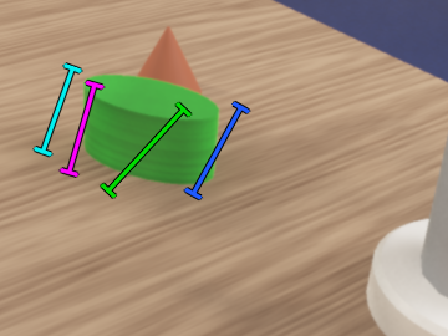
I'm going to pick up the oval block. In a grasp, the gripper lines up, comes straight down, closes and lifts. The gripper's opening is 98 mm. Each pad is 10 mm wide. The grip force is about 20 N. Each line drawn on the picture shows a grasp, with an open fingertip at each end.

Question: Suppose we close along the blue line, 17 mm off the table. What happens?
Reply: It slips out as the fingers close.
